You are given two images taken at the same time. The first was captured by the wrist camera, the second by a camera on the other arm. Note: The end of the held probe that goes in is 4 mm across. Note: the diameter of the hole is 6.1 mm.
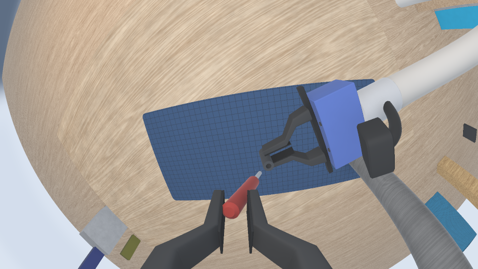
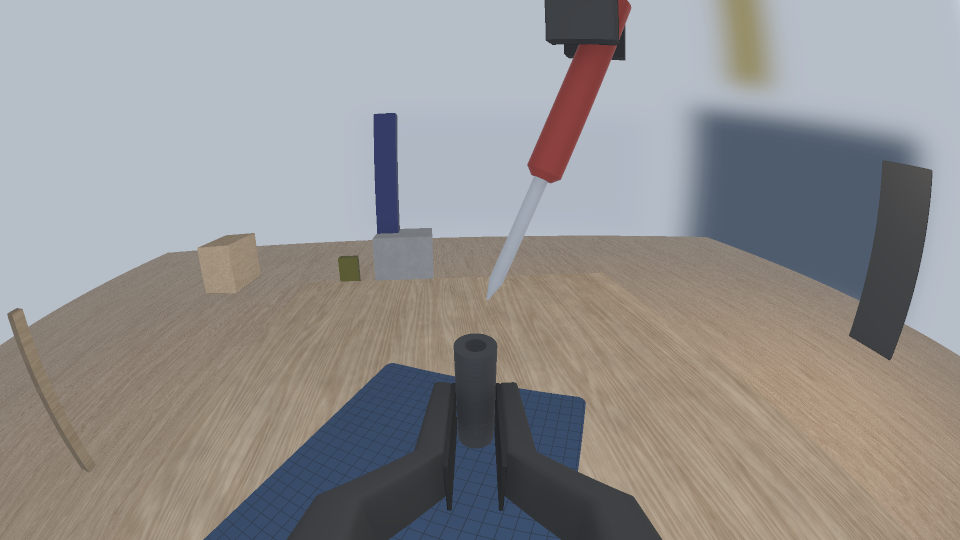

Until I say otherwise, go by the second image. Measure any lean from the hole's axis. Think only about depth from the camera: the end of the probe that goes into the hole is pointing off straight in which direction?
Toward the camera
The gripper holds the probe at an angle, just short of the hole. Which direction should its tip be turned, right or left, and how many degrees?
Right, 22.5 degrees
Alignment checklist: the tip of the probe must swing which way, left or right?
right
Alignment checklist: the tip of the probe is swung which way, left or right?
left
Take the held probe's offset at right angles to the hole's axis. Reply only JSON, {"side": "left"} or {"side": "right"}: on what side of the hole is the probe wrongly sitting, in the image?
{"side": "right"}
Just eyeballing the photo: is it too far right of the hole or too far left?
It's too far right.
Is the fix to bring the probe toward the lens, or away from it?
Toward the lens, 9.3 mm.
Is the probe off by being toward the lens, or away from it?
Away from the lens, 9.3 mm.
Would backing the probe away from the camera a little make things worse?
Yes
